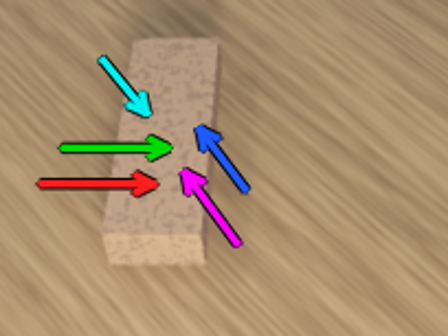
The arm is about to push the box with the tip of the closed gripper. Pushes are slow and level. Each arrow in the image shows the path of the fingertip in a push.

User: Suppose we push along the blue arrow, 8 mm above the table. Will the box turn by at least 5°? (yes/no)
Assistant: yes
